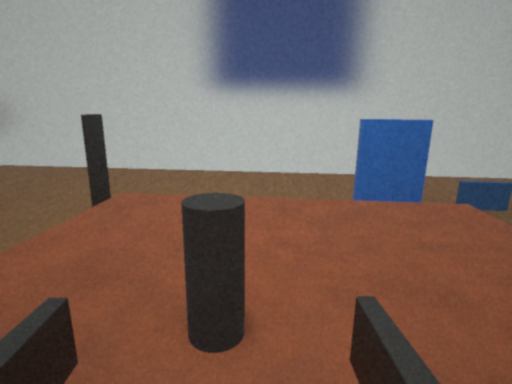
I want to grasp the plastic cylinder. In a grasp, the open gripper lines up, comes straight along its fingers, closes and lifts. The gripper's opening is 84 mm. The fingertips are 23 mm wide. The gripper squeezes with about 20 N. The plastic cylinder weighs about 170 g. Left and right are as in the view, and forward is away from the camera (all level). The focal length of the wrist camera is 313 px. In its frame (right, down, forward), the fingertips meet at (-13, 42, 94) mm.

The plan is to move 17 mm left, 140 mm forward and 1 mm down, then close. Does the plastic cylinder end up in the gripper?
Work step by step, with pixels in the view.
Open fingertips: (159, 202) and (273, 202)
Their height above the table: 112 mm
Way in: clear.
The fingers overlap it by 22 mm from their tips.
Width at the pads: 45 mm
Once gripped, the pads press on it head-on.
Weight: about 170 g
Center of mass: (215, 270)
The pads can hold that.
Answer: Yes
